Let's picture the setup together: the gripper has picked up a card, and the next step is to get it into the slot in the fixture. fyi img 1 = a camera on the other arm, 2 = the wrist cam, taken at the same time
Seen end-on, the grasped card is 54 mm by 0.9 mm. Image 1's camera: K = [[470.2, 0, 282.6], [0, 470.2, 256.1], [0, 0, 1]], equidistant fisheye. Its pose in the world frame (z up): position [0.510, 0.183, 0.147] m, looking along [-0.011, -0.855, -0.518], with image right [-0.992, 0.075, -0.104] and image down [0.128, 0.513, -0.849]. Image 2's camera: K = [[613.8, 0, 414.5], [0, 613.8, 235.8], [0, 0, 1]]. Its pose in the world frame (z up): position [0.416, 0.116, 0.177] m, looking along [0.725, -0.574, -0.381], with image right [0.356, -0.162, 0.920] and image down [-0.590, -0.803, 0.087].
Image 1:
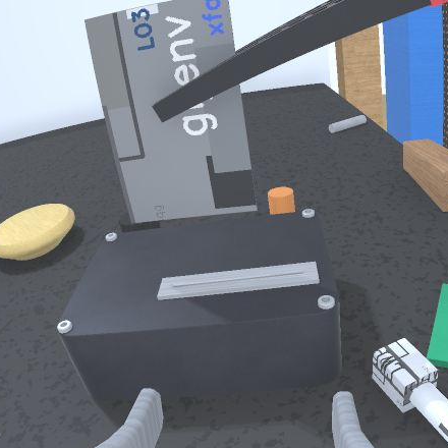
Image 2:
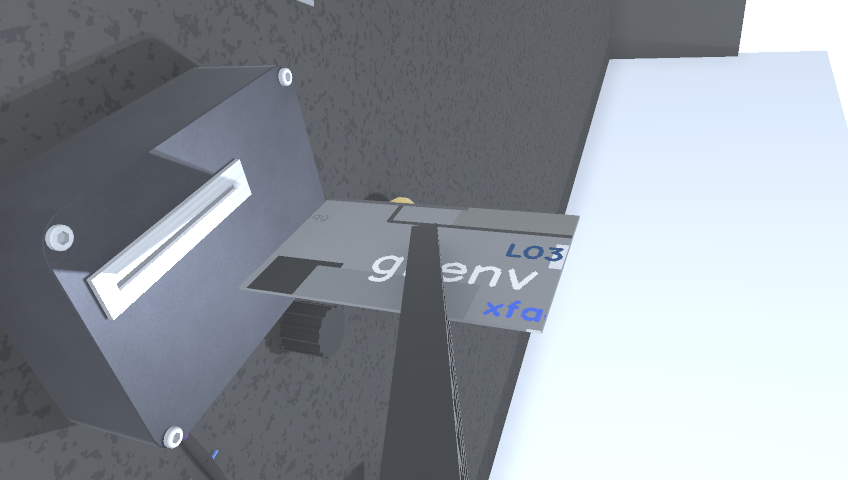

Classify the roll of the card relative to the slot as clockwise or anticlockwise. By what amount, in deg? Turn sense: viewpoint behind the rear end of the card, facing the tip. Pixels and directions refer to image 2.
3° clockwise
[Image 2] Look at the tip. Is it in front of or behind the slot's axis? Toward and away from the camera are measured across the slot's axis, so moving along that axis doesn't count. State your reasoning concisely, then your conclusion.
Image 2: tip at [288, 238], slot at [183, 230]
Image 1: tip at [192, 216], slot at [237, 278]
Let g be the gap along the axis, d the offset away from image 2's camera, and s the offset downward in image 2
s ≈ -1.0 mm
In image 2 it looks 31.3 mm out along the axis: 0.73 g + 0.68 d = 31.3
In image 1 it looks -13.4 mm across the axis (right is positive): -0.69 d + 0.72 s = -13.4
Solving: g = 25.8 mm, d = 18.4 mm
Answer: Behind
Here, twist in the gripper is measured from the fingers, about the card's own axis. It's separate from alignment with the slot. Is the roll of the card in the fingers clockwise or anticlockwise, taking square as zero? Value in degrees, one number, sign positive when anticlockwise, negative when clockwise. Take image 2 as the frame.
-3
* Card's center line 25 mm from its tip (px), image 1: [180, 159]
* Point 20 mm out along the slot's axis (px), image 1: [229, 236]
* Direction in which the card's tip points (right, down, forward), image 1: [0.10, 0.85, 0.52]
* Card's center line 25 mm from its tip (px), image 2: [358, 245]
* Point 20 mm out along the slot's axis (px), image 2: [236, 236]
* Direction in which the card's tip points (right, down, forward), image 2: [-0.92, -0.09, 0.38]
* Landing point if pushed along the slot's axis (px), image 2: [224, 231]
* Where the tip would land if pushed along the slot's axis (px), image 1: [204, 269]
